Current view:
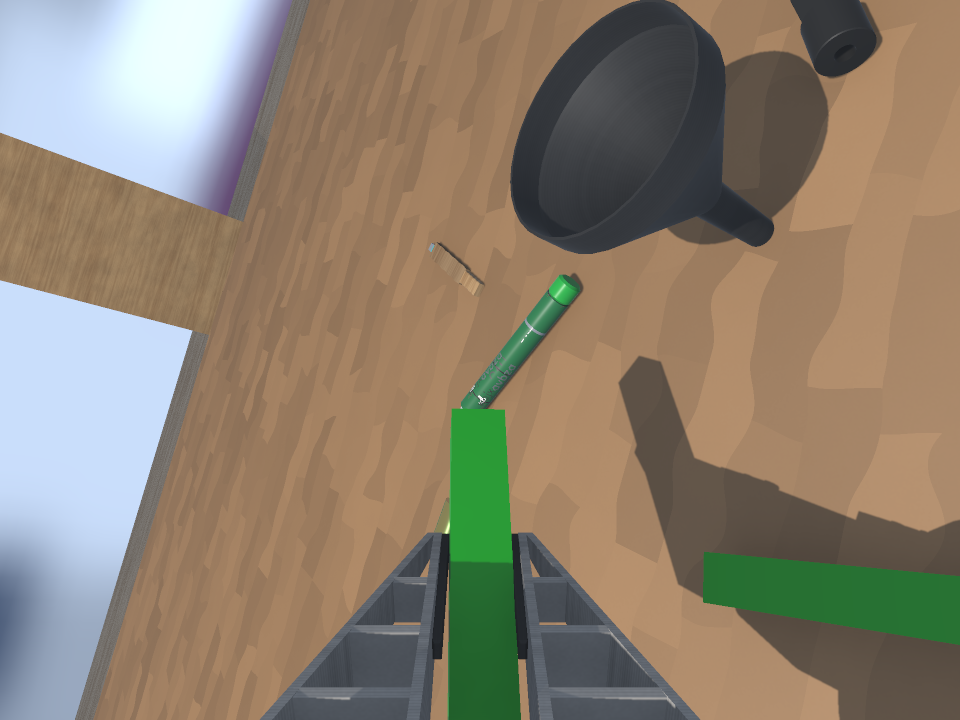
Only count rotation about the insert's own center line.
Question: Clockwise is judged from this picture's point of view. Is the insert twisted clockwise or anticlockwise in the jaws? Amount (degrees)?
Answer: Clockwise, 4°
